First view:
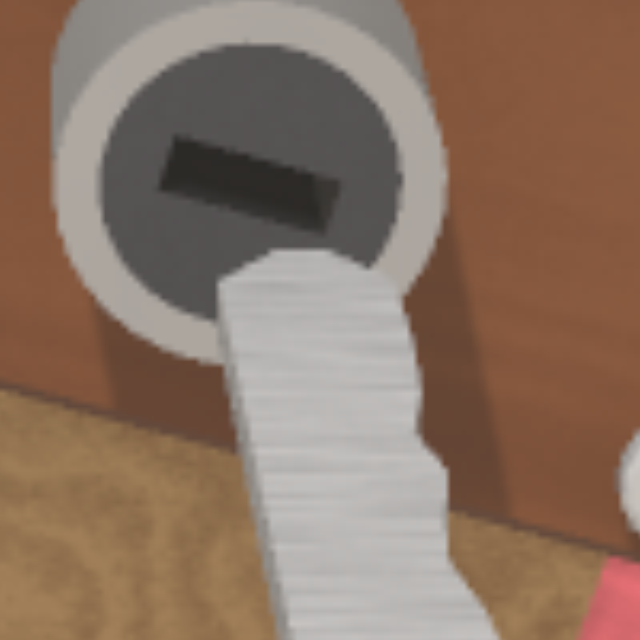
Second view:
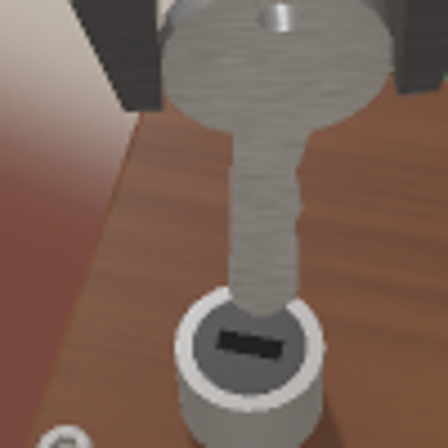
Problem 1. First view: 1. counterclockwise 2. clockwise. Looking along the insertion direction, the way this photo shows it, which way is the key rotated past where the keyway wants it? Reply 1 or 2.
1
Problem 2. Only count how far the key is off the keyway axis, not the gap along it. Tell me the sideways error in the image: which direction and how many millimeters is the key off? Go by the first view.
Right, 1.5 mm
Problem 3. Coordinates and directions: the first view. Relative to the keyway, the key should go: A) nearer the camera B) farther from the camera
A
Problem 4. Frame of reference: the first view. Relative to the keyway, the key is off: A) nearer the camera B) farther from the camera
B
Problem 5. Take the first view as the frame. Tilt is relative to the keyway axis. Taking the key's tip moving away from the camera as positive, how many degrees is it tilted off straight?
-2°
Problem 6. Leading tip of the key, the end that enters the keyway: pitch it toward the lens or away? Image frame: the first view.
Away
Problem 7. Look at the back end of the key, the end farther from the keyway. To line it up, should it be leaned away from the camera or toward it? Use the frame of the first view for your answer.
Toward it
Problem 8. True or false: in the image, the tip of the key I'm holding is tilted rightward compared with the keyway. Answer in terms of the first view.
False
